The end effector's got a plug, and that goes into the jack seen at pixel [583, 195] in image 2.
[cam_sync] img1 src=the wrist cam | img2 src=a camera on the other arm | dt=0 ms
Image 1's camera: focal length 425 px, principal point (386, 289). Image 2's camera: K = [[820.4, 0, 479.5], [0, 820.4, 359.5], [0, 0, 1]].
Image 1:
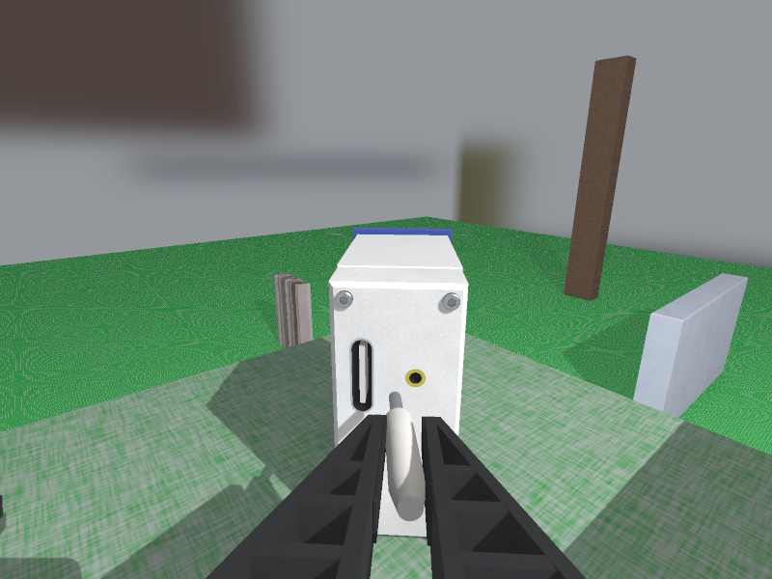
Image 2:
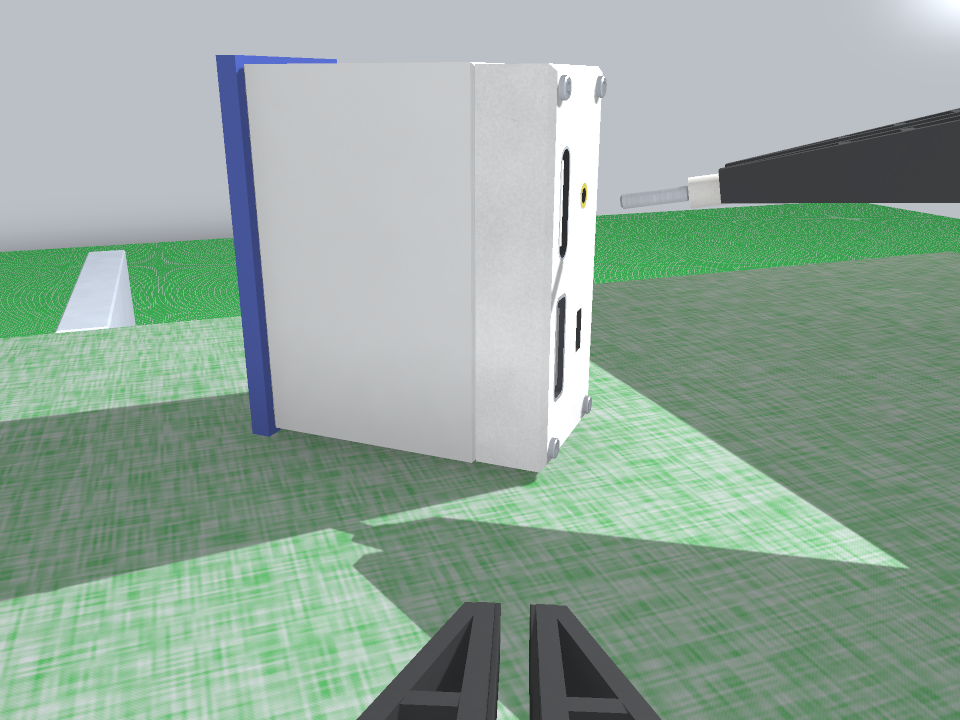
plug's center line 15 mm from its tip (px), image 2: (677, 194)
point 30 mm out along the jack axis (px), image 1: (416, 430)
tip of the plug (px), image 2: (621, 201)
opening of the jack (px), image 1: (415, 378)
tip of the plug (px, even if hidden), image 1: (394, 396)
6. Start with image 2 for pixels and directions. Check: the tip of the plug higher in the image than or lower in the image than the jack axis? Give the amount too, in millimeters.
1 mm lower
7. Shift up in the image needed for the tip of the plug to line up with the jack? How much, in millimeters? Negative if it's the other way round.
+1
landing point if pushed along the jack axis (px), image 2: (577, 199)
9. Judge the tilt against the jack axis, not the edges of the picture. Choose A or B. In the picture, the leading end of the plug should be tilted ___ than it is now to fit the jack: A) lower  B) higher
B
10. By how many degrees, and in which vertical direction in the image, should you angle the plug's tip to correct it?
10° up
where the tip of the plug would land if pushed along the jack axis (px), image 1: (395, 378)
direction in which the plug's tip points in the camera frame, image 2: [-0.94, 0.06, 0.33]
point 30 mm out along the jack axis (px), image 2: (692, 201)
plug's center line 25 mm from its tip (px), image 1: (399, 432)
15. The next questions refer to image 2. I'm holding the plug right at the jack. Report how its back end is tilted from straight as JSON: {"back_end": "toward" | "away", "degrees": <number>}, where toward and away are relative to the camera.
{"back_end": "away", "degrees": 4}
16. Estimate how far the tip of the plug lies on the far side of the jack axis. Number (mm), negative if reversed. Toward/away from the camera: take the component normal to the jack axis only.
-7
